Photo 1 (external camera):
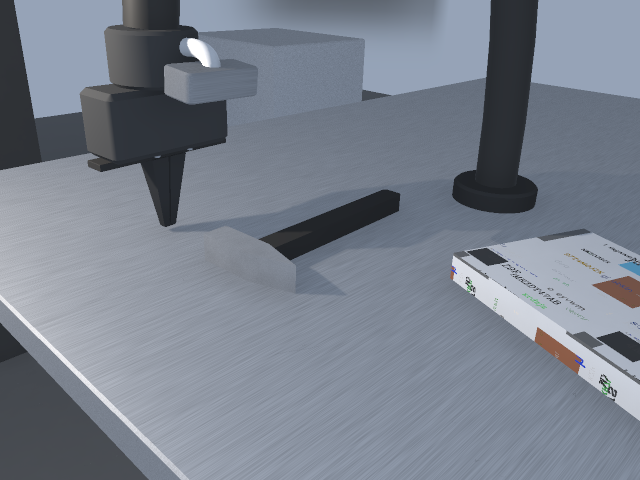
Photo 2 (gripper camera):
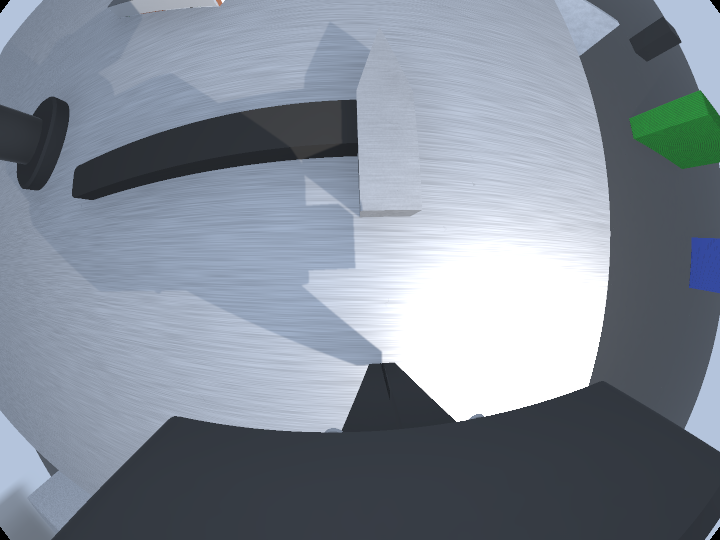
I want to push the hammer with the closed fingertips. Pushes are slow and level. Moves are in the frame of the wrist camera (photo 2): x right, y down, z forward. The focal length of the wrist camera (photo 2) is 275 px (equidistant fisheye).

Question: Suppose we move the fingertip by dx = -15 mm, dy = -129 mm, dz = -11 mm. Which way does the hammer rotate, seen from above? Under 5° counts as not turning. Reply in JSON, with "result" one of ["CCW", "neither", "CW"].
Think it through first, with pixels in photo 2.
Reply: The push goes from (381, 368) to (351, 107).
In photo 2, it goes mostly up.
The center of mass is at (356, 132). Projected to the push's height, it's at (356, 137).
The push's line passes through the center of mass.
Pushing up, through the center of mass, slides it with almost no turn.
Answer: {"result": "neither"}
